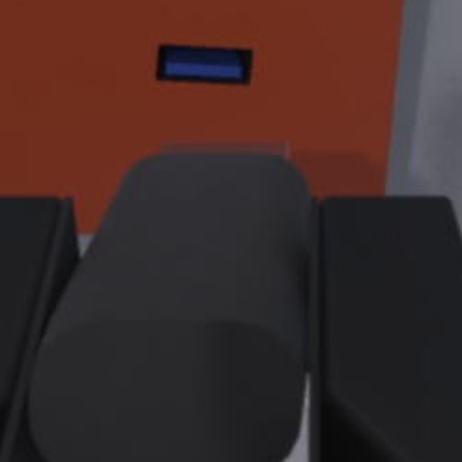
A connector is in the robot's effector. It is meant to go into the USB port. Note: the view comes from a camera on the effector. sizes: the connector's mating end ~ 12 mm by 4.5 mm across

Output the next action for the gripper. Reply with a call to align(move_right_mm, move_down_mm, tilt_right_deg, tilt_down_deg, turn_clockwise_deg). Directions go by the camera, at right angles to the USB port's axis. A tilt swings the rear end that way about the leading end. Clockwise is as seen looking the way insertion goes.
align(0.7, 1.1, 9, 1, 5)
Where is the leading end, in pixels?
(225,163)
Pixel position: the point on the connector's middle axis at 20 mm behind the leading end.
(205,245)
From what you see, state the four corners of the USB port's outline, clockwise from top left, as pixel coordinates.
(158,43), (253,48), (250,85), (154,81)
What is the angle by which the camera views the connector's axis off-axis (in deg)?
18
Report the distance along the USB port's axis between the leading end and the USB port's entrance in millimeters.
Unclear from nearly end-on: roughly 33 to 49 mm. A look from the side would settle it.
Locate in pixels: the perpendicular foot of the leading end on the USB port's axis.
(232,174)
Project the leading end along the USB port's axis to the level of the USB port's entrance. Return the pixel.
(199,56)
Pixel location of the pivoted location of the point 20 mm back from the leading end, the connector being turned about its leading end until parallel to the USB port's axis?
(246,248)
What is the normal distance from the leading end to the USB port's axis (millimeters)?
1.3
